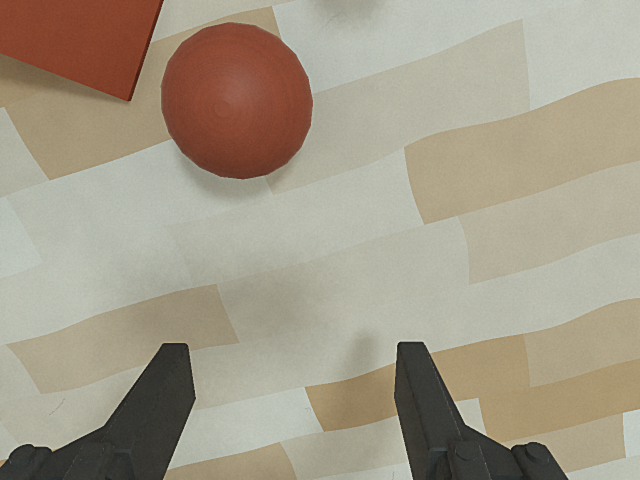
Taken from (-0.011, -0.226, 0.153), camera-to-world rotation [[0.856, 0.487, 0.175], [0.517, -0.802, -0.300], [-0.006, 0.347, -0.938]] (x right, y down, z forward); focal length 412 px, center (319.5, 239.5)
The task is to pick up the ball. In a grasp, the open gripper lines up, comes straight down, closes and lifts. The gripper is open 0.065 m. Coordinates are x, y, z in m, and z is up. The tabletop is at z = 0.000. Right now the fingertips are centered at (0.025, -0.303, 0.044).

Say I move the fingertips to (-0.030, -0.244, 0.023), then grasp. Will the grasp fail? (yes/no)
no
